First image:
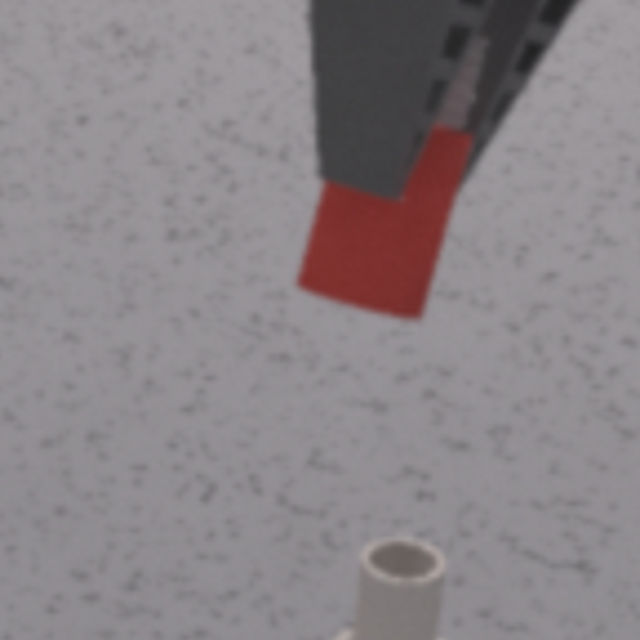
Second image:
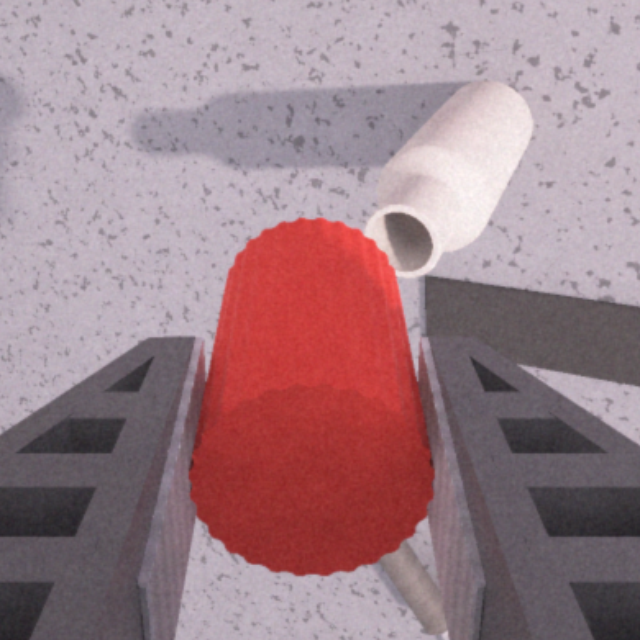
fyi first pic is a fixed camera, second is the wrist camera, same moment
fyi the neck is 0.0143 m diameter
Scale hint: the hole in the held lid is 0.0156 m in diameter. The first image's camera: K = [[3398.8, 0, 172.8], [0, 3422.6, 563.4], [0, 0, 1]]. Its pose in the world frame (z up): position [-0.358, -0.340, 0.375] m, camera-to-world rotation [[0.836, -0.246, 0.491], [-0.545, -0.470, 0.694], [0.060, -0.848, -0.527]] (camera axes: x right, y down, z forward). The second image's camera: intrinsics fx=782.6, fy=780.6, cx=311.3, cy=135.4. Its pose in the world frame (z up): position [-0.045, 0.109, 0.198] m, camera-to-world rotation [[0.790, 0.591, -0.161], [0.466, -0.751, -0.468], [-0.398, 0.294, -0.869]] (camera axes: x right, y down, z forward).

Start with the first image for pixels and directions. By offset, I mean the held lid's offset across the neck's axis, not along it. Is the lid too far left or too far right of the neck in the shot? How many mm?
Left, 11.8 mm
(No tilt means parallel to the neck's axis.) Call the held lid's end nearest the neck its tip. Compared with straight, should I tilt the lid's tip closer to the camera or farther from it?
Farther from the camera.
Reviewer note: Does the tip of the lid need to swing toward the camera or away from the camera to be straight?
The tip needs to swing 22° away from the camera.
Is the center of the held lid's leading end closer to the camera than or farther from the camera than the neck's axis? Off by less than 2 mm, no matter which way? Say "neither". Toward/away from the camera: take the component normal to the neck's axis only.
farther
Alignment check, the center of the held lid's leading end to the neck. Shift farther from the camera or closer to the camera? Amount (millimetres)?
closer, 6.3 mm
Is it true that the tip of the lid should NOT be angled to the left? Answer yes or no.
yes
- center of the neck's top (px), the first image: (403, 560)
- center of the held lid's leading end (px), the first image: (358, 302)
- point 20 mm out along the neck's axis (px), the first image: (414, 457)
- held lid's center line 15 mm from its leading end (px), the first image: (383, 212)
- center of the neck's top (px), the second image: (400, 242)
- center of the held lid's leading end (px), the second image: (311, 295)
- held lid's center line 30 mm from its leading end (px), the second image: (311, 479)
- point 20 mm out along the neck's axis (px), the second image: (362, 294)
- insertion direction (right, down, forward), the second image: [0.40, -0.29, 0.87]
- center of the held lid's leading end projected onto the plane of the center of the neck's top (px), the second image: (413, 174)
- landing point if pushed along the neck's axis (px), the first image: (335, 533)
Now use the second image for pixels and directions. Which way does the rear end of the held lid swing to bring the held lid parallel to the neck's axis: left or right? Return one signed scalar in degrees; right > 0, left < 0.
-23
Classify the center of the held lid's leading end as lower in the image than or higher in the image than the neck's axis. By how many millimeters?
higher, 13.3 mm
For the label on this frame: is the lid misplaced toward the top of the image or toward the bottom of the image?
Top
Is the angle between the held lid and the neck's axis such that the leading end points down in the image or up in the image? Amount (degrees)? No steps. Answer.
up, 2°
